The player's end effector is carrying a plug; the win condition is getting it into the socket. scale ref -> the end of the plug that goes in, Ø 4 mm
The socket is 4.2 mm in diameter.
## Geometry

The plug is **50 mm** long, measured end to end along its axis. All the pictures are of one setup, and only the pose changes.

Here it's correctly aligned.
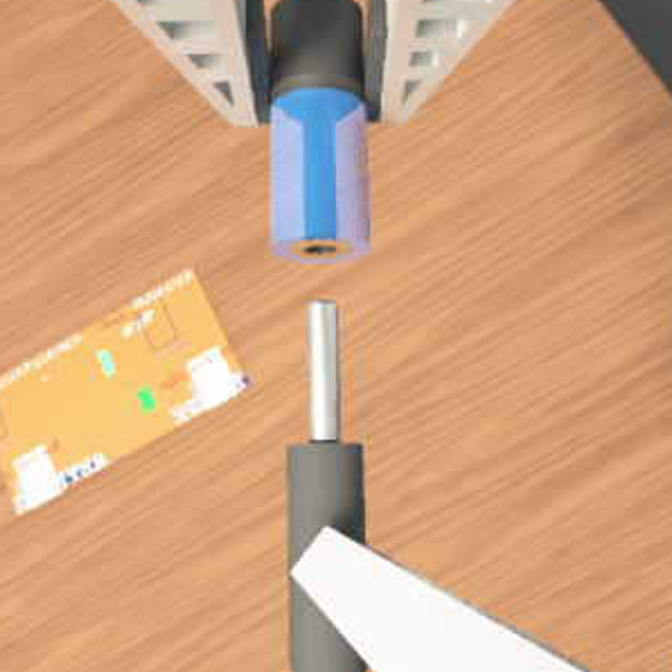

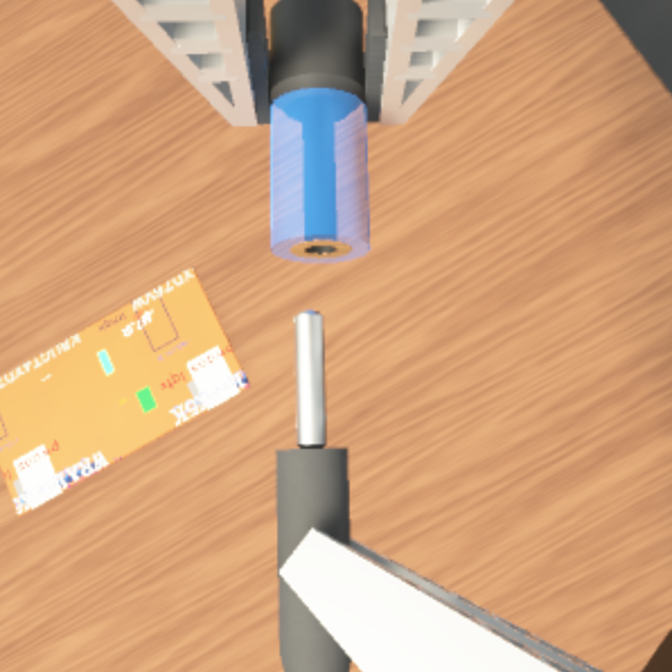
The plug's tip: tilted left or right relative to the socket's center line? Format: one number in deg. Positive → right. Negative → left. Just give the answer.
-0.4
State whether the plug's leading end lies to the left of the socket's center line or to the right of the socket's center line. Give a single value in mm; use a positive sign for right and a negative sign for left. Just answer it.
-1.8
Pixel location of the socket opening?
(321, 249)
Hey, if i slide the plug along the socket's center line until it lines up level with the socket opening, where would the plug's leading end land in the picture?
(307, 262)

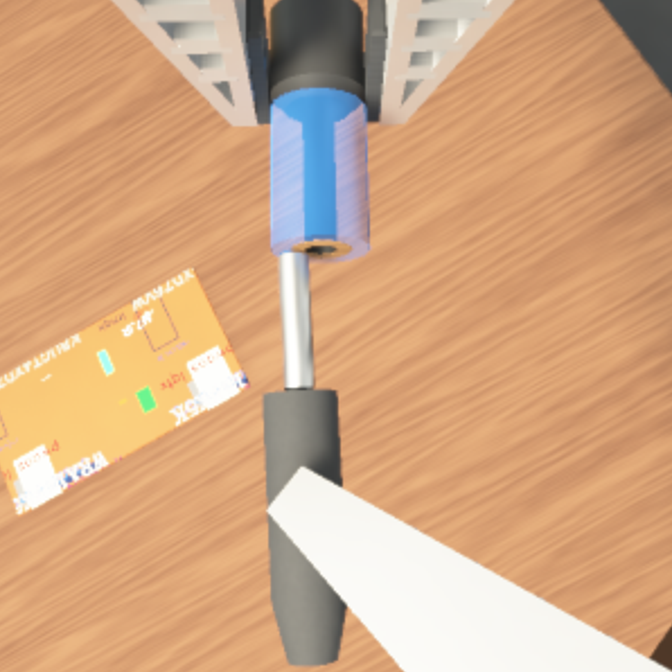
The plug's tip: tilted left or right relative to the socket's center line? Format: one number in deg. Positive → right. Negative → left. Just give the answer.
-1.9
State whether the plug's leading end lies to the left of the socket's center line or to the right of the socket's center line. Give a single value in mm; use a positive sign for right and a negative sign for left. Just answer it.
-3.6
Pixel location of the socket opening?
(321, 249)
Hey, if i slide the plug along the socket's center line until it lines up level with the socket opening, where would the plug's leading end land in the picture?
(292, 250)

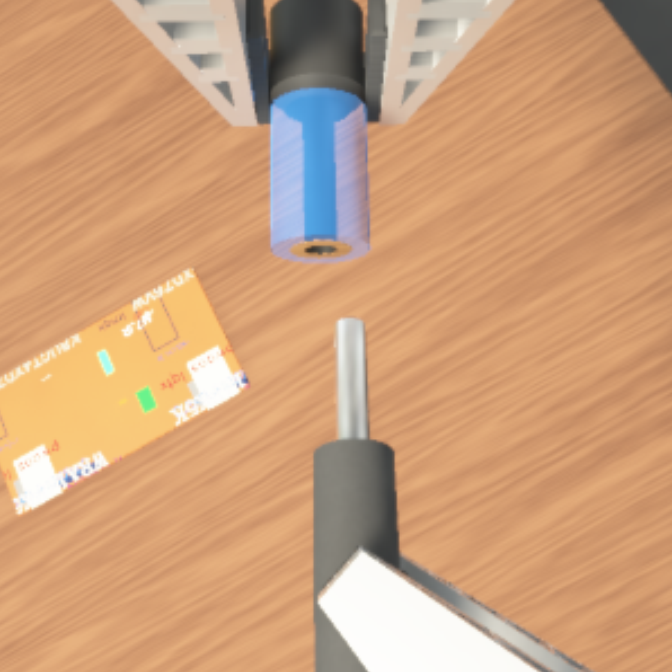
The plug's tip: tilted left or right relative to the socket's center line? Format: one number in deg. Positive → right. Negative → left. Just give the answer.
0.1
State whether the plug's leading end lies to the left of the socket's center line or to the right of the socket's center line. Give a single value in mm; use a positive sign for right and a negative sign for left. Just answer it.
3.4
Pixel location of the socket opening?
(321, 249)
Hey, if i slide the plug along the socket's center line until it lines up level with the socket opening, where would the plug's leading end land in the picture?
(347, 250)

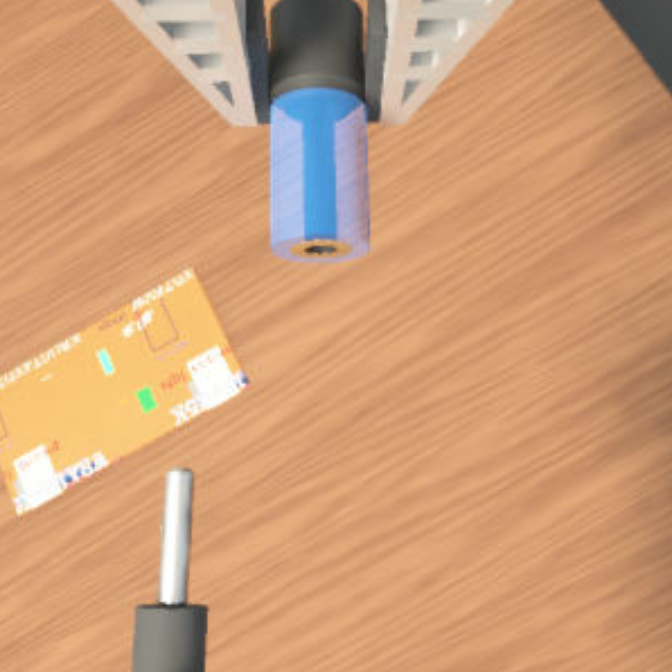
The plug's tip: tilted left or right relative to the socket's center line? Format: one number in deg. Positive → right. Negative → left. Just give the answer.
2.6
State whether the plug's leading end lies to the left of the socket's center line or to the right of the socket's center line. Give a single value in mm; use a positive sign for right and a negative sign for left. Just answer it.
-18.5
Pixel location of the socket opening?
(321, 249)
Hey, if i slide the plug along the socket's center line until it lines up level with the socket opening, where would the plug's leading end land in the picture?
(182, 278)

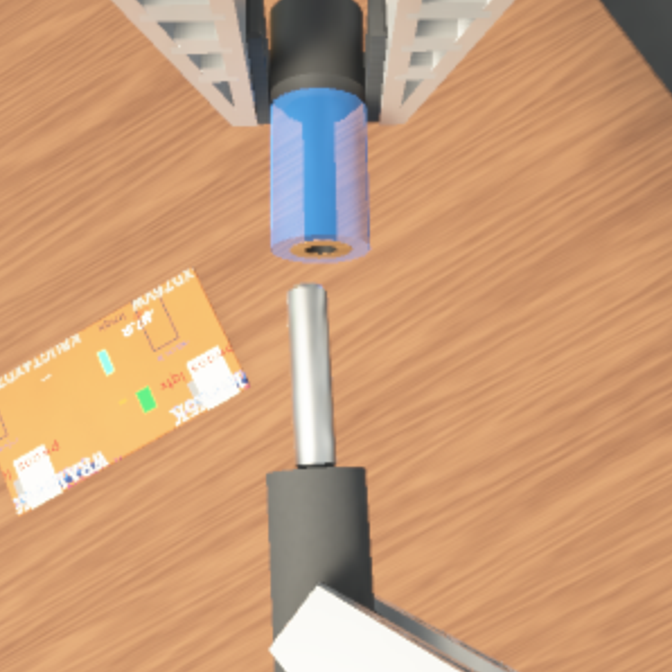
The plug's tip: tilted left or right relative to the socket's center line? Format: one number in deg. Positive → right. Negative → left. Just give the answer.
-1.9
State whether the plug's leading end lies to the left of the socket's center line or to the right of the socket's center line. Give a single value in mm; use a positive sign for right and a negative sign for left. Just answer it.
-1.7
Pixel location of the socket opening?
(321, 249)
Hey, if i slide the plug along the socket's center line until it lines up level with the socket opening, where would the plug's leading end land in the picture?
(304, 182)

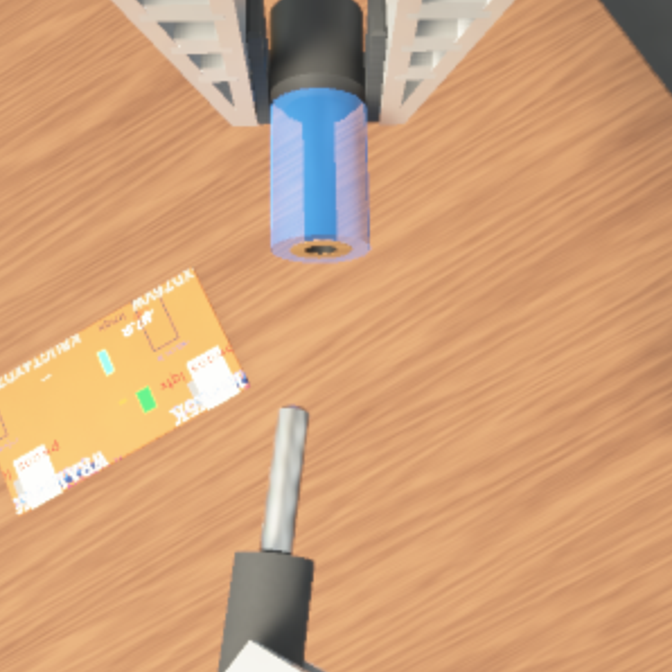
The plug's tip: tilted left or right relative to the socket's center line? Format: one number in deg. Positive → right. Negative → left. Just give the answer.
7.7
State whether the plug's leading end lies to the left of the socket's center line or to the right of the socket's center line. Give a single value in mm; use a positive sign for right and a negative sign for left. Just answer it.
-3.7
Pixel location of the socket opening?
(321, 249)
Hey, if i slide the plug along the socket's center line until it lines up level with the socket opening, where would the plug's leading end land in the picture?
(292, 250)

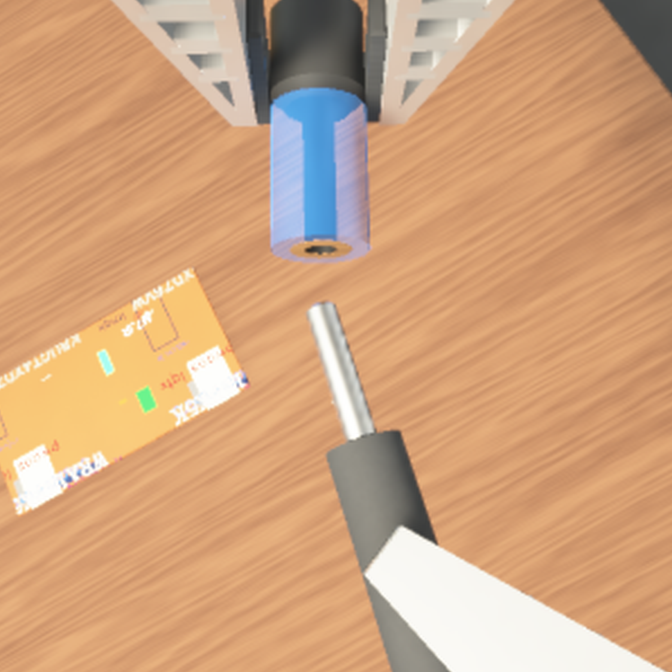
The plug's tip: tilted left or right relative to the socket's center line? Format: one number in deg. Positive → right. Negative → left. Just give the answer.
-15.7
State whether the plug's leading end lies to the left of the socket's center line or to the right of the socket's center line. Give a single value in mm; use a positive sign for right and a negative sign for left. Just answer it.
-0.3
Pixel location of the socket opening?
(321, 249)
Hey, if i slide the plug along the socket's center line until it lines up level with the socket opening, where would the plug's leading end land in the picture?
(318, 246)
